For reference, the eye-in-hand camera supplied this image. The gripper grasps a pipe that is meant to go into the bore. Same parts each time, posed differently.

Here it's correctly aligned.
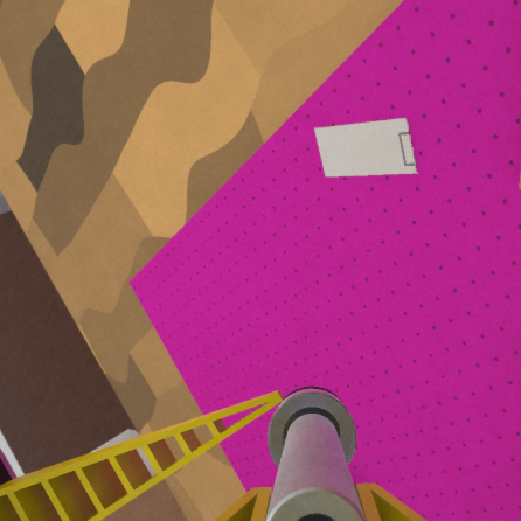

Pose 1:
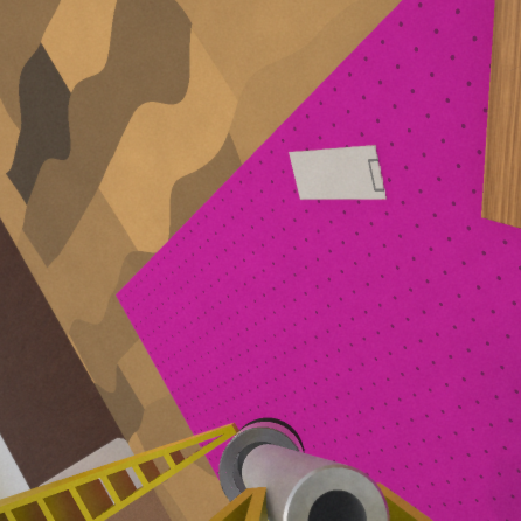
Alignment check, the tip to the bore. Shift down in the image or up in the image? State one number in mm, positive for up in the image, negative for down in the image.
-2.5
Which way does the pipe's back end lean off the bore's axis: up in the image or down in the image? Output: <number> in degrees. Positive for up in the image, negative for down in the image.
6
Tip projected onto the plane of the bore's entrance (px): (271, 461)
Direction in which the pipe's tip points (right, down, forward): [-0.15, 0.26, 0.96]

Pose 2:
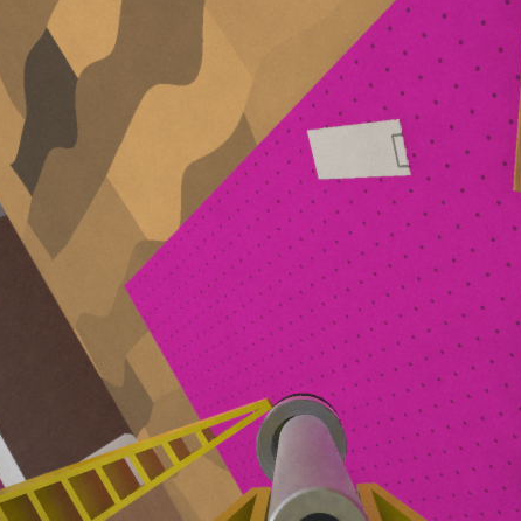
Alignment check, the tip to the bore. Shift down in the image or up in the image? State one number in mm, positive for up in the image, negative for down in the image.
-1.4
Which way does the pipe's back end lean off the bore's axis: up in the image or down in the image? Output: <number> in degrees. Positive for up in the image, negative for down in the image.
0
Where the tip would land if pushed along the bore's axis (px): (304, 440)
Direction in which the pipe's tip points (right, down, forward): [-0.03, 0.16, 0.99]

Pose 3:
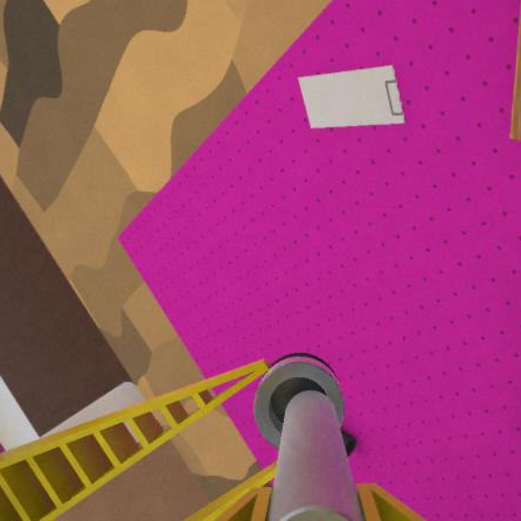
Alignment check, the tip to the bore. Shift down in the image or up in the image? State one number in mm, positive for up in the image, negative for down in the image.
2.0
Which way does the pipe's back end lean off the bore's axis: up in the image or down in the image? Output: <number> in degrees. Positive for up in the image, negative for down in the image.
0
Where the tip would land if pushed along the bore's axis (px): (310, 416)
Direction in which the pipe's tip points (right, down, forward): [-0.01, 0.07, 1.00]

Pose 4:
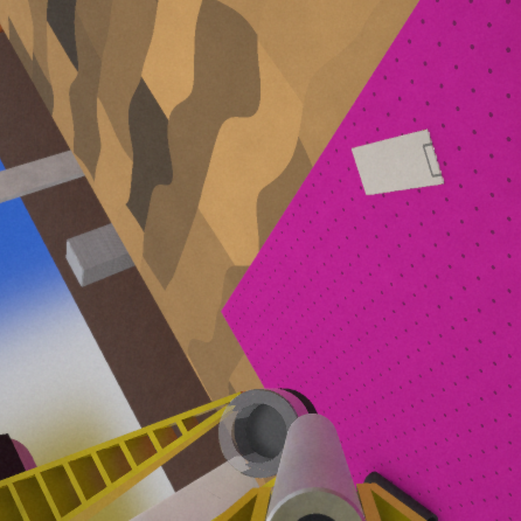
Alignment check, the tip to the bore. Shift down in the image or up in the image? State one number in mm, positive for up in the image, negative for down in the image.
0.8
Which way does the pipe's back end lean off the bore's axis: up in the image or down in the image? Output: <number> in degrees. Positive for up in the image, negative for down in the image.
-3
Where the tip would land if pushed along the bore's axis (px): (318, 437)
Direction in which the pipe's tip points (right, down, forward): [0.00, 0.15, 0.99]

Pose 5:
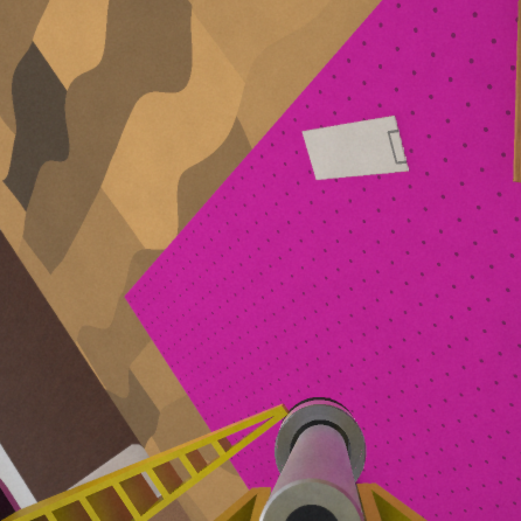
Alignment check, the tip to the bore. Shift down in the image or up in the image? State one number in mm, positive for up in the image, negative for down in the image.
0.0
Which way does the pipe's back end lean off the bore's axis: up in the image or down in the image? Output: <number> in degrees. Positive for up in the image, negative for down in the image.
2
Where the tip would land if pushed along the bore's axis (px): (320, 451)
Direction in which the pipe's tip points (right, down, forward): [0.03, 0.19, 0.98]

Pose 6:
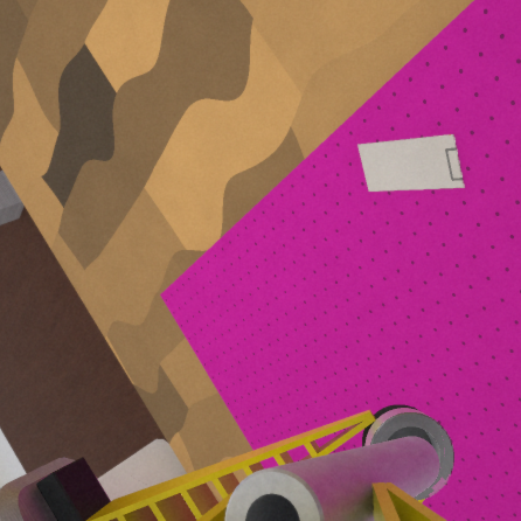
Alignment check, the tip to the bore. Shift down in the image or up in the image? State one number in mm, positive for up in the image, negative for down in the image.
-0.8
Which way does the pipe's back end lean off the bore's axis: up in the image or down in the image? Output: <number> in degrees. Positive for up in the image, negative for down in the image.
4
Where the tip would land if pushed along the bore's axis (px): (403, 452)
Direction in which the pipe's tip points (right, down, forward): [0.32, 0.22, 0.92]

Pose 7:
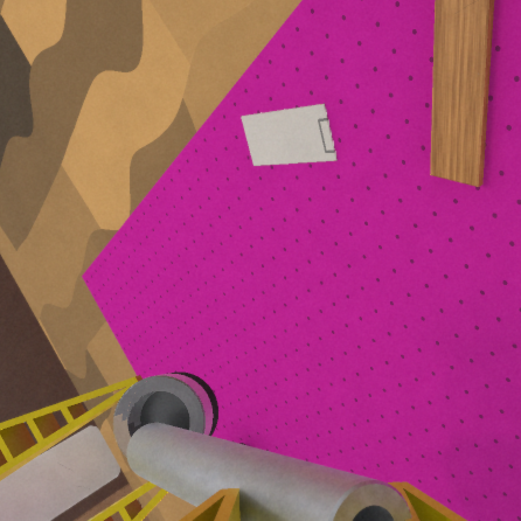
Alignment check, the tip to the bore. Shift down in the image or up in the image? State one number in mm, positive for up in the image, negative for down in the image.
5.4
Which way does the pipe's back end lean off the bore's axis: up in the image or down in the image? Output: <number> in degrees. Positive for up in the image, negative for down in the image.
1
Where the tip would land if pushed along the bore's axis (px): (159, 446)
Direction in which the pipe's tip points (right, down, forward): [-0.48, 0.15, 0.86]
